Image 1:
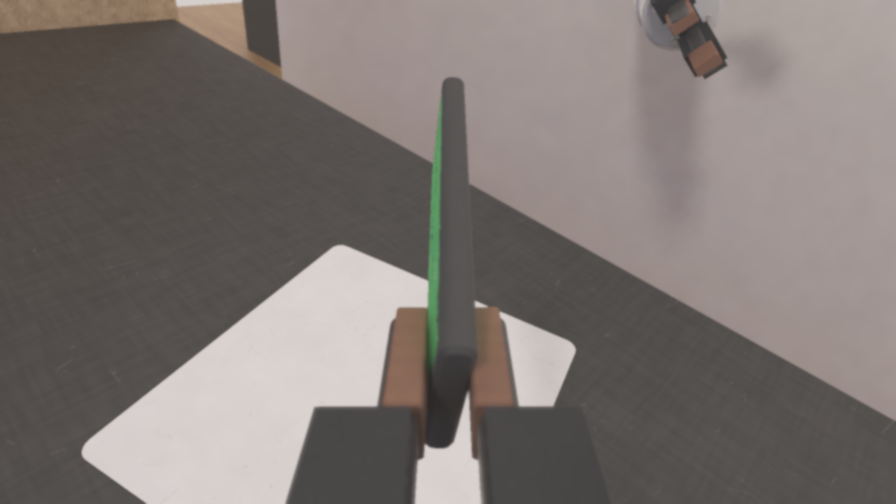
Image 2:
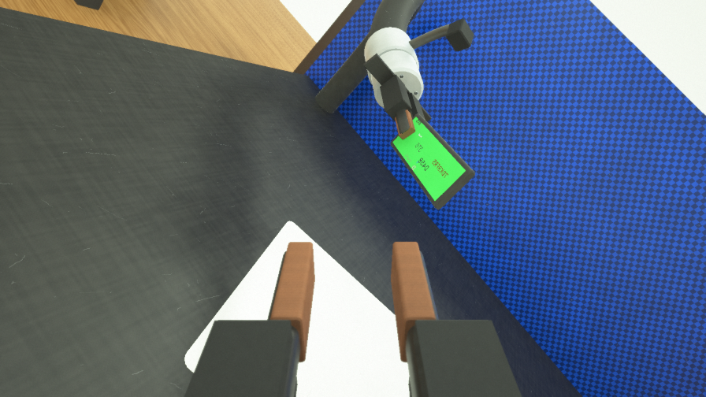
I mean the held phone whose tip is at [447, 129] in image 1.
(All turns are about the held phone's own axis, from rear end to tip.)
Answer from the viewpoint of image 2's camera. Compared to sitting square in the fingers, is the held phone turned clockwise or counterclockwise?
Counterclockwise
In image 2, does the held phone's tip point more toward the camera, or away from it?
Toward
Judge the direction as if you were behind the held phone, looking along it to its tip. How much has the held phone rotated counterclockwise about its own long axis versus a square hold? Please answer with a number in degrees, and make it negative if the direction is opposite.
-7
